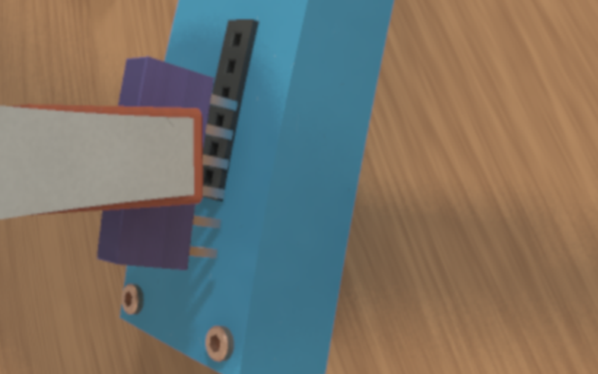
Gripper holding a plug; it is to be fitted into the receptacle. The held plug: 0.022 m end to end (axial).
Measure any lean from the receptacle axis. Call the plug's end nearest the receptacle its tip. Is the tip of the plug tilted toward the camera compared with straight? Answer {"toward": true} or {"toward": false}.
{"toward": false}
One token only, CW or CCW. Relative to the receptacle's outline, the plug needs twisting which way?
CW
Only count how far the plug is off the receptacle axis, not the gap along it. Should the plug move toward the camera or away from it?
away
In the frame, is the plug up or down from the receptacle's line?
It's down from the line in the frame.
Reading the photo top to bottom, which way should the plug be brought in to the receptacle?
Toward the top
